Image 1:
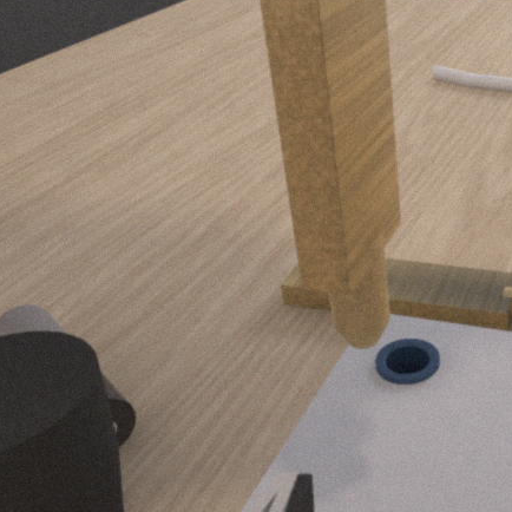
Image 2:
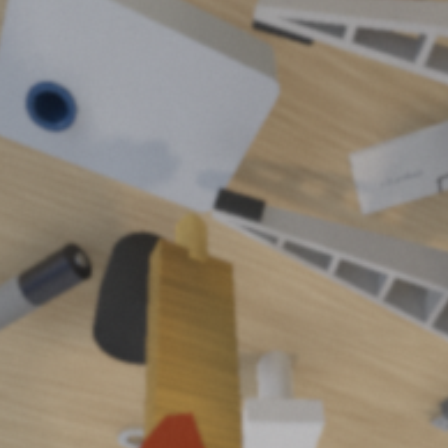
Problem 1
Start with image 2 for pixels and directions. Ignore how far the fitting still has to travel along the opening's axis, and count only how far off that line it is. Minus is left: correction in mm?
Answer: -38.7 mm

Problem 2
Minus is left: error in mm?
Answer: 38.7 mm

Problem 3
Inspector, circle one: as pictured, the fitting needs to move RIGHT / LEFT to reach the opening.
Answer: Left

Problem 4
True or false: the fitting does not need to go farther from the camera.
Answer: True
